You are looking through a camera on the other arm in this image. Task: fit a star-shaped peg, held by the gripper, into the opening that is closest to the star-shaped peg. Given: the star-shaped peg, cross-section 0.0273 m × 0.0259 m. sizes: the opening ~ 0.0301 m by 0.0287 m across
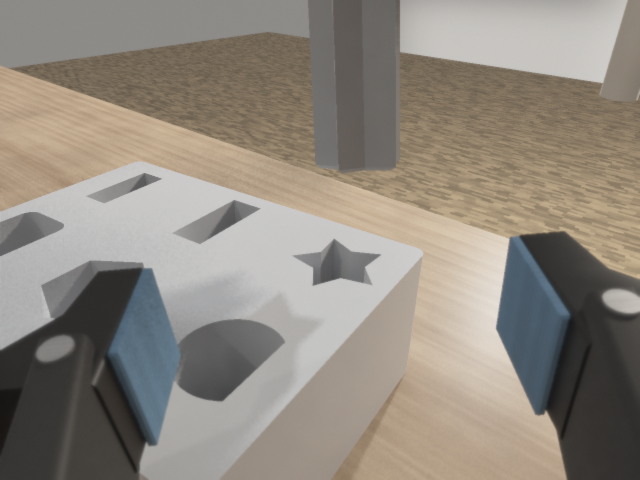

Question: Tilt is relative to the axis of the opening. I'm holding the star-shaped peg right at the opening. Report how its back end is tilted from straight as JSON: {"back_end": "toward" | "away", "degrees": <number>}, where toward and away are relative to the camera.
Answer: {"back_end": "away", "degrees": 14}
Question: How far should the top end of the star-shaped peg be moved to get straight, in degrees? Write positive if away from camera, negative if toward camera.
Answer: -14°
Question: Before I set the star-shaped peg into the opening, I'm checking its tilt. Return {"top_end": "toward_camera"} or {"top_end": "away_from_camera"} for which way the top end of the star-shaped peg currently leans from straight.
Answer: {"top_end": "away_from_camera"}
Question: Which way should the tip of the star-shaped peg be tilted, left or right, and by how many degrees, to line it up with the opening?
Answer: Left, 5 degrees
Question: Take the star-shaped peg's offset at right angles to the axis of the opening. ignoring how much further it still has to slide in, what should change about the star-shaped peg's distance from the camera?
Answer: make it closer
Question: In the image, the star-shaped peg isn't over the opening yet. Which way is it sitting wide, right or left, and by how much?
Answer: Right, 5.3 mm
